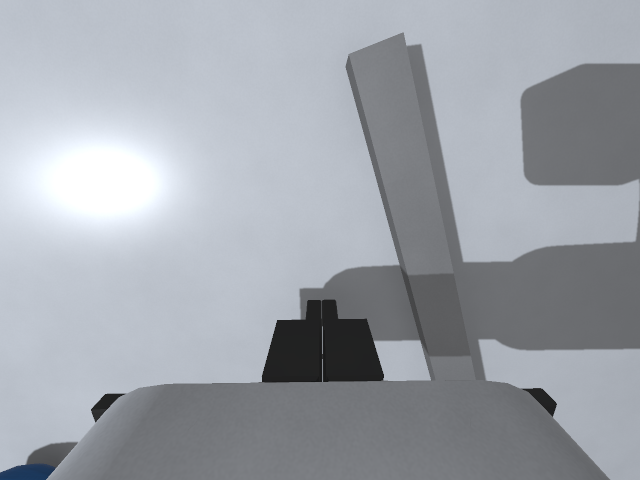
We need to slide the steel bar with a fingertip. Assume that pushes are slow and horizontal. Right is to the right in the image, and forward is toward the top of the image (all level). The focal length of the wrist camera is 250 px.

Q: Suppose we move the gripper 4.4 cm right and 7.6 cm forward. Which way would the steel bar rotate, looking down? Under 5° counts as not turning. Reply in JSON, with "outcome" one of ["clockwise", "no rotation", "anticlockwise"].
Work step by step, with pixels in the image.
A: The push goes from (321, 314) to (421, 165).
In the image, it goes mostly up.
The center of mass is at (429, 286).
The push's line passes left of the center of mass.
Pushing up, left of the center of mass, turns it clockwise.
Answer: {"outcome": "clockwise"}

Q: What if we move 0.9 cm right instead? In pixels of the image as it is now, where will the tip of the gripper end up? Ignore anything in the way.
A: (338, 314)

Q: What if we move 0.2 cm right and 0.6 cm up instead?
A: (325, 321)

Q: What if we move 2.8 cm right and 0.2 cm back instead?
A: (373, 317)

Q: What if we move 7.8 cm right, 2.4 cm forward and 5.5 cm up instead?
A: (592, 350)

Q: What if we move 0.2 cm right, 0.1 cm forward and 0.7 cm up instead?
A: (325, 320)

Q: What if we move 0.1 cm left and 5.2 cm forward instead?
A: (320, 219)
